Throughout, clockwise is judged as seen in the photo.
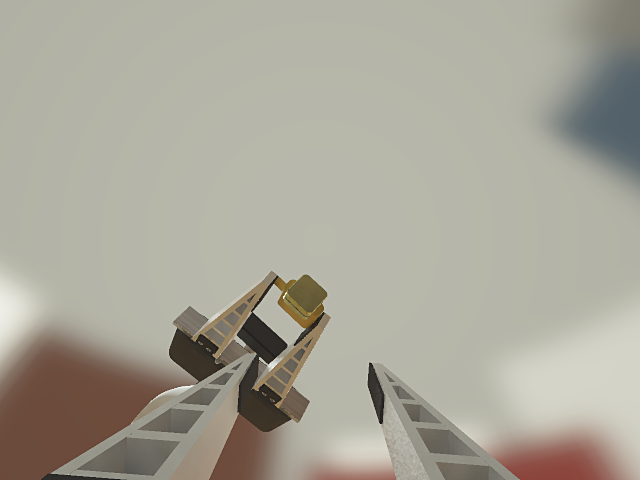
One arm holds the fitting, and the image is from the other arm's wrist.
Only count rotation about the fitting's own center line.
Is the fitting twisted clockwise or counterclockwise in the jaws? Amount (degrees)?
clockwise, 7°
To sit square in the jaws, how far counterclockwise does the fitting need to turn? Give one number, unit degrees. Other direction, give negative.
7
